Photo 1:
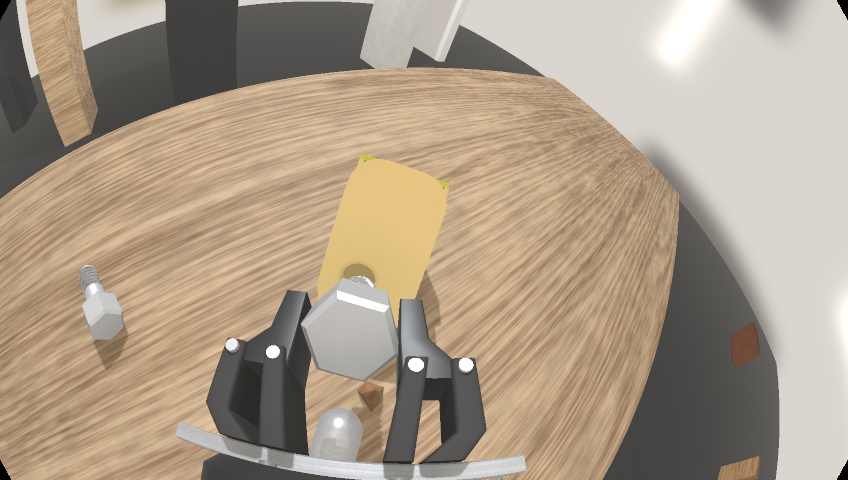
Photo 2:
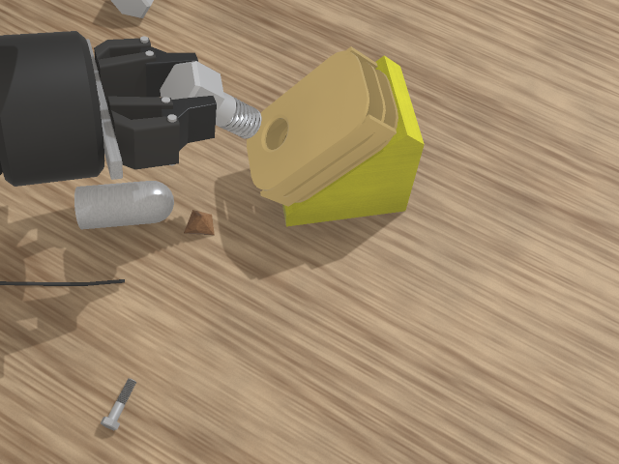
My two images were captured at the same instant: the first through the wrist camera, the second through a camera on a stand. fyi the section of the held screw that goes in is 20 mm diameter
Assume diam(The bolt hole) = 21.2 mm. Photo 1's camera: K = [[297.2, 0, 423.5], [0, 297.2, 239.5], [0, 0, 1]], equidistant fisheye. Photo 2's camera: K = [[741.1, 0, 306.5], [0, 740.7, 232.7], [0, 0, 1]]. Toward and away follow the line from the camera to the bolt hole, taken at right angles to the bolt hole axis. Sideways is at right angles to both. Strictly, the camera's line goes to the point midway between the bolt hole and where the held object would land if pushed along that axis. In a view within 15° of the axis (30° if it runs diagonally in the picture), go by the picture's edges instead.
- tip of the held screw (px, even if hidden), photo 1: [358, 293]
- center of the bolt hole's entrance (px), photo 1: [357, 281]
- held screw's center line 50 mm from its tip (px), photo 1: [352, 332]
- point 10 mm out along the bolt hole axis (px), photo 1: [355, 286]
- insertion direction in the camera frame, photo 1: [-0.11, -0.15, 0.98]
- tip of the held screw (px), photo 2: [250, 124]
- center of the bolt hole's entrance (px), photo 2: [274, 133]
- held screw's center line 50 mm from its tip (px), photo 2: [188, 93]
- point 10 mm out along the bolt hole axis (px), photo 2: [263, 127]
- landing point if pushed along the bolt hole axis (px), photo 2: [276, 136]
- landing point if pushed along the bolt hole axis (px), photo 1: [362, 281]

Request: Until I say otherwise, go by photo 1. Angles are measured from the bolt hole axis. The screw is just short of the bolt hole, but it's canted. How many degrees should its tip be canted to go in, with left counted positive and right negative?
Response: -2°

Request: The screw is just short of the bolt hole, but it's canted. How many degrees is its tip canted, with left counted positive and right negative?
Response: +2°

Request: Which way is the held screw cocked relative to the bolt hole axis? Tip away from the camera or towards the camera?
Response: away

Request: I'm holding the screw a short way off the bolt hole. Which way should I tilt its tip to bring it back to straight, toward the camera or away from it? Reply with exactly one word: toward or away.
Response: toward

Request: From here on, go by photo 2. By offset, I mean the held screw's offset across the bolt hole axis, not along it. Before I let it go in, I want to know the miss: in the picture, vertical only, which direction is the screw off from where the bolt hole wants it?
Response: Down

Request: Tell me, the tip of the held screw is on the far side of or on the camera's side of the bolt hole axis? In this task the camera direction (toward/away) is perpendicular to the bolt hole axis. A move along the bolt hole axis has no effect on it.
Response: camera's side

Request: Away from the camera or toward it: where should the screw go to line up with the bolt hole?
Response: Away from it

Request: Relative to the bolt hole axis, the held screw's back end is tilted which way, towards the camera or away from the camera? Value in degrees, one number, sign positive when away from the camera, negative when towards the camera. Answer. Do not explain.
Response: -4
